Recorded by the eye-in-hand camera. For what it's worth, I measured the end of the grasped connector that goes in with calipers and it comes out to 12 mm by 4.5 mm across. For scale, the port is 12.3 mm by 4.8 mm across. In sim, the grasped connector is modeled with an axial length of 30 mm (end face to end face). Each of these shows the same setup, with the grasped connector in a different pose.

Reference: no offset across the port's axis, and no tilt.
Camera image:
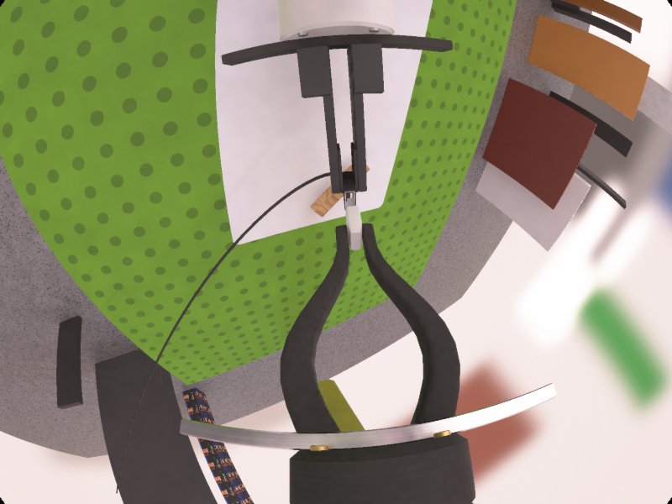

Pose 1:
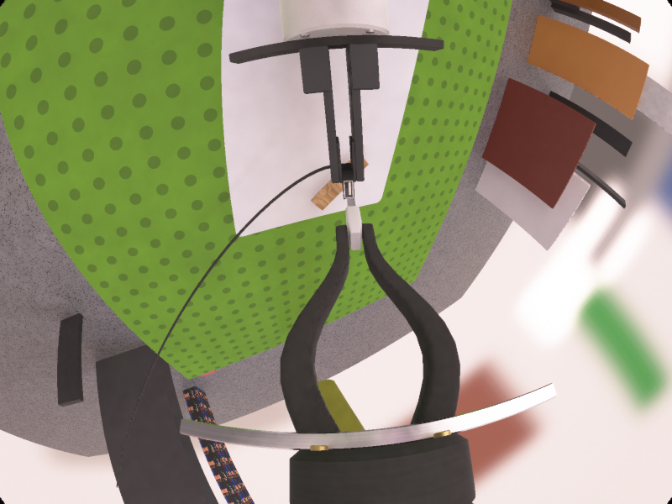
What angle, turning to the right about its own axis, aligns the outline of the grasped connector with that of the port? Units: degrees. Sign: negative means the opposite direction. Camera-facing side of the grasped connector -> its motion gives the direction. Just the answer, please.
0.0
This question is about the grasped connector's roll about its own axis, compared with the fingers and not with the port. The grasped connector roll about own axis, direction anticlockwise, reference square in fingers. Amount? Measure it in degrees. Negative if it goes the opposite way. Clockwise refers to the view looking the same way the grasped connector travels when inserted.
0.0
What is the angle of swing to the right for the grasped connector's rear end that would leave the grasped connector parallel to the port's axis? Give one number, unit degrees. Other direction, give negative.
-0.1
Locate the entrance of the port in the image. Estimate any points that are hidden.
[348, 189]
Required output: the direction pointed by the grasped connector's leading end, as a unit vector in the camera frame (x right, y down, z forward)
[-0.04, -0.72, 0.69]
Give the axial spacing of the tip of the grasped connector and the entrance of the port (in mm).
18.6

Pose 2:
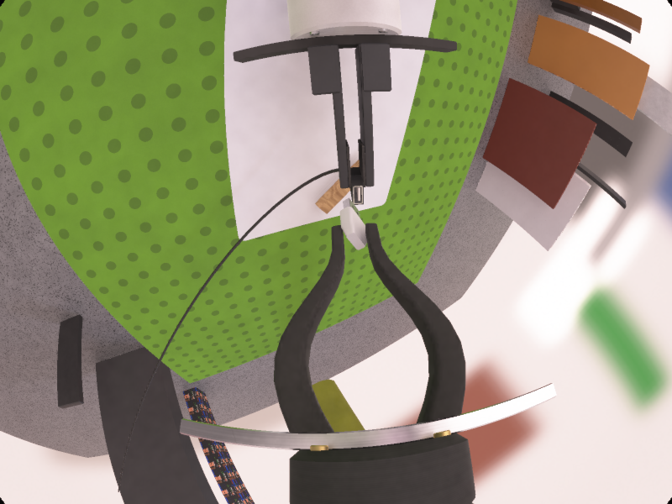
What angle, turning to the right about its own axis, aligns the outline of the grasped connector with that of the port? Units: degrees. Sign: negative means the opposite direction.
28.5
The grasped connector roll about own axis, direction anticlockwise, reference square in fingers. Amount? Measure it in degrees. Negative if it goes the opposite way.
28.5
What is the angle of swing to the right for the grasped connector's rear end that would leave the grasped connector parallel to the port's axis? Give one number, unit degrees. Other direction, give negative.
0.0
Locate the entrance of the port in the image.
[357, 195]
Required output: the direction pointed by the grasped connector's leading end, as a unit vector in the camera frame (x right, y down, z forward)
[-0.04, -0.72, 0.69]
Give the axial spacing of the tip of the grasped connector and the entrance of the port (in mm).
11.1

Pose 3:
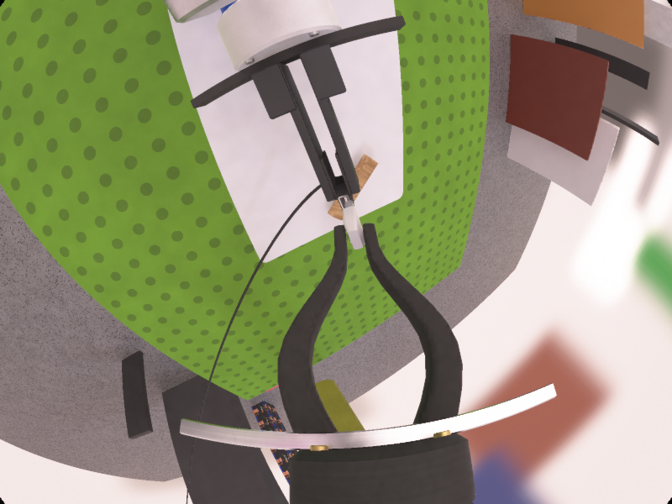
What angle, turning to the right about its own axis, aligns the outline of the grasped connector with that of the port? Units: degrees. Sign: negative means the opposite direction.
-0.3
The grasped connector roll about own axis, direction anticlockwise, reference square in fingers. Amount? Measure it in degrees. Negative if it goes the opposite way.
14.8
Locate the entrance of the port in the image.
[346, 204]
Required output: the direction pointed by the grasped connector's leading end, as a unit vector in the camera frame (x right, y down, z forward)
[-0.03, -0.65, 0.76]
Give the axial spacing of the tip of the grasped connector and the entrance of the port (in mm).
4.2

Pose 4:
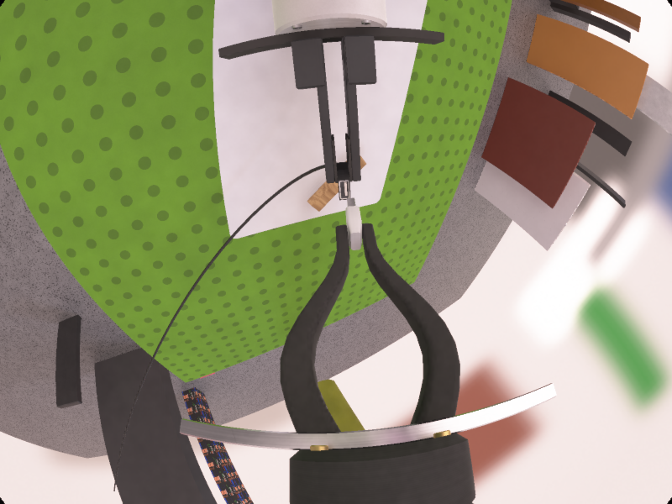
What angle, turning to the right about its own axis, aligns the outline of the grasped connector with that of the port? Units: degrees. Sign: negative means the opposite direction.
0.0
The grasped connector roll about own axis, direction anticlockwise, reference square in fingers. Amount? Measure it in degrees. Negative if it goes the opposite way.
0.0
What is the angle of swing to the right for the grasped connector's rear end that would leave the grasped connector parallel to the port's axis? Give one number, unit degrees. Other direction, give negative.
0.1
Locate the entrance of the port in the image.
[344, 189]
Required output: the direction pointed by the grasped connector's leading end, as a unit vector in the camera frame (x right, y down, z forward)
[-0.04, -0.72, 0.69]
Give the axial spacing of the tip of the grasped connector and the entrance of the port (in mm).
11.1

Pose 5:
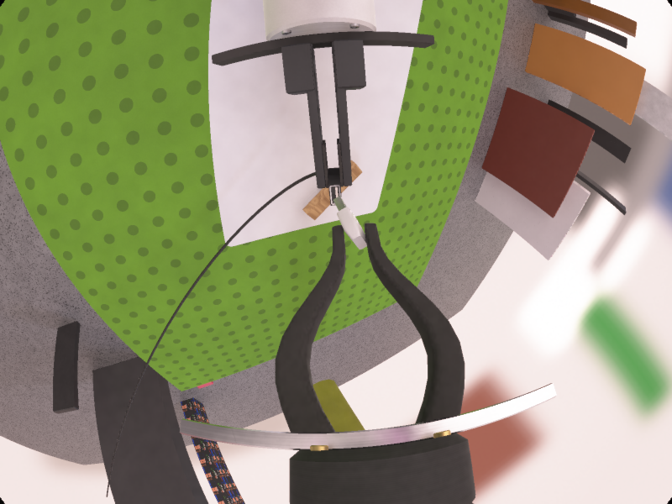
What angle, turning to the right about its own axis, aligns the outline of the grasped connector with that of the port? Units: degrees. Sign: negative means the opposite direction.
23.3
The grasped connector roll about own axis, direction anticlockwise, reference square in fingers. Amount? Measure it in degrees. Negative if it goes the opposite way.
21.4
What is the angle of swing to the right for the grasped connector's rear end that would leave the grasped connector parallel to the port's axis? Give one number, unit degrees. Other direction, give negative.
-15.9
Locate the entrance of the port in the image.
[335, 195]
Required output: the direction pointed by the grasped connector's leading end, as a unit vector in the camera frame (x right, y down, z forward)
[-0.32, -0.78, 0.54]
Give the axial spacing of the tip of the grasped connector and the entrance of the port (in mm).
9.3

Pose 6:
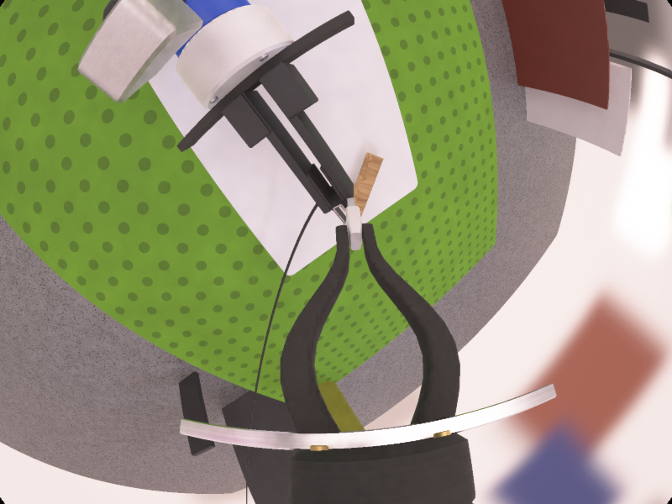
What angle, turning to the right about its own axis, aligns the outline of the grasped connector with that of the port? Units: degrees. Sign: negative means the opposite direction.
-28.4
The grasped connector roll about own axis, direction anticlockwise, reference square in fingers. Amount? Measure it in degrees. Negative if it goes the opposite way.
0.0
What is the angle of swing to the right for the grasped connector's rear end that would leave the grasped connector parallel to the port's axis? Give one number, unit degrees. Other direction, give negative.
0.0
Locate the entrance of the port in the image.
[342, 213]
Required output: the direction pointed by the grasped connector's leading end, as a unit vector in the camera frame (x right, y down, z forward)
[-0.04, -0.72, 0.69]
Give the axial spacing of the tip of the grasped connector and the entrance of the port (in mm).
0.2
